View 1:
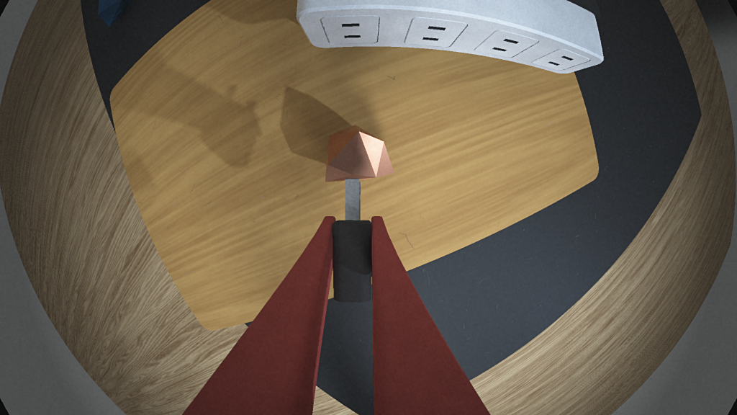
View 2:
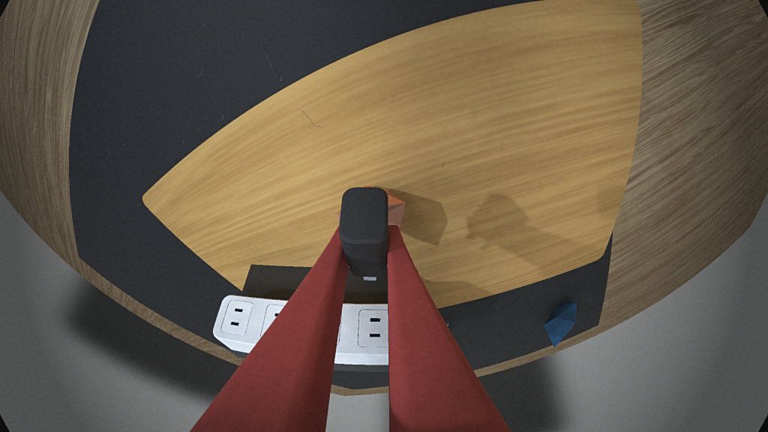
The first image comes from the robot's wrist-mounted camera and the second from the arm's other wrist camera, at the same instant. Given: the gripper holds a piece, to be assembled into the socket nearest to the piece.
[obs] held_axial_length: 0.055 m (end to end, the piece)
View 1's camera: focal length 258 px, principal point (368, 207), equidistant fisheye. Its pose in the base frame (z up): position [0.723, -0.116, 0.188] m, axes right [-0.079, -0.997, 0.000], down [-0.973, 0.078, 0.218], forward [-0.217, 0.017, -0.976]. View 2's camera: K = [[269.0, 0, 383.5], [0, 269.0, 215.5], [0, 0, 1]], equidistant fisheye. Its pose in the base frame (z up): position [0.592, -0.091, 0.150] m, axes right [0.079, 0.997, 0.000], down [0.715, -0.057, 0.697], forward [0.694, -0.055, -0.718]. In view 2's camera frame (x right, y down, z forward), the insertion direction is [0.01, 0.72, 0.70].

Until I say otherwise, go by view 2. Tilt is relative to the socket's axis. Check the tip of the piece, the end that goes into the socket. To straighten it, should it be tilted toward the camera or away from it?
Toward the camera
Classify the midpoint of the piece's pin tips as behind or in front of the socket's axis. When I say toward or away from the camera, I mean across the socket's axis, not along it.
Behind
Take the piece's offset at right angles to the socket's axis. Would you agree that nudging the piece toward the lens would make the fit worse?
No
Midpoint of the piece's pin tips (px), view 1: (353, 180)
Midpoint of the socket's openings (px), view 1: (351, 31)
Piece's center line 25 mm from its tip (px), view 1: (353, 234)
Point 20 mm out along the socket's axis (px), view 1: (351, 69)
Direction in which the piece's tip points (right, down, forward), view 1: [0.00, -1.00, 0.02]
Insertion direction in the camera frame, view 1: [-0.01, -0.98, -0.22]
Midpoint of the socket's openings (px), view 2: (375, 327)
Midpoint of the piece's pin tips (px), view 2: (370, 267)
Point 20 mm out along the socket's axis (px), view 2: (374, 316)
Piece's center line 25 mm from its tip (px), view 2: (368, 248)
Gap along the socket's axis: 70.8 mm
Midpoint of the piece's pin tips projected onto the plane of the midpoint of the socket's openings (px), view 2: (374, 321)
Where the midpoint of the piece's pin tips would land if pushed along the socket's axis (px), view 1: (352, 35)
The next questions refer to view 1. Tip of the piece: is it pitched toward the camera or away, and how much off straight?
Away, 13.7°
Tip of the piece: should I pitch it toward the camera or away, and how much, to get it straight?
Toward, 13.7°
